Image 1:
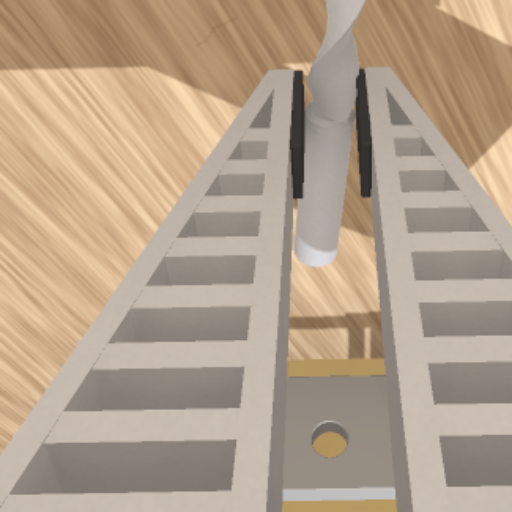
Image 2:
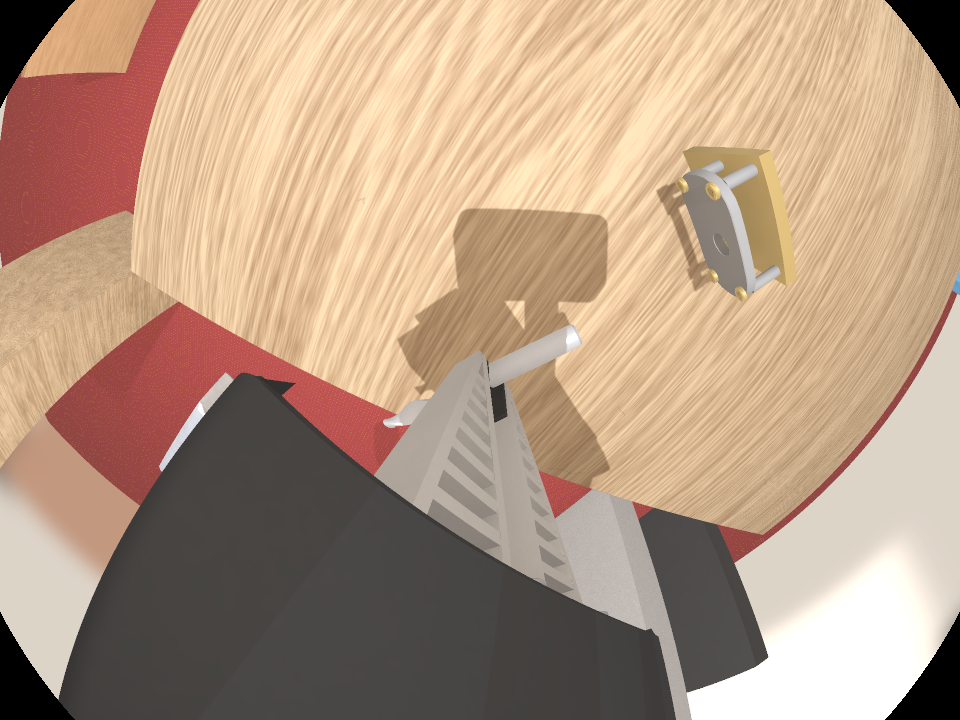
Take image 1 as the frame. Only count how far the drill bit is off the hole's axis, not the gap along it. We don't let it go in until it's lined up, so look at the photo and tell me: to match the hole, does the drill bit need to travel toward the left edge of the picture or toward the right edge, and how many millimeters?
Toward the right edge, 1.8 mm
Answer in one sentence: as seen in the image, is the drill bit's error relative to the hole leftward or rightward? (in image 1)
Its error is leftward.
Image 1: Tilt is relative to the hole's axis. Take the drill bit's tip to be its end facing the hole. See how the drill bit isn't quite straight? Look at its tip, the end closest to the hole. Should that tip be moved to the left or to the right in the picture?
Right
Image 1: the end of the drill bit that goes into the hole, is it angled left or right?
left
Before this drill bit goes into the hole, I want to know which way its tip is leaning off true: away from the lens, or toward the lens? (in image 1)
Away from the lens
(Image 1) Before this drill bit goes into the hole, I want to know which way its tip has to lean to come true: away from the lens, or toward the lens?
Toward the lens
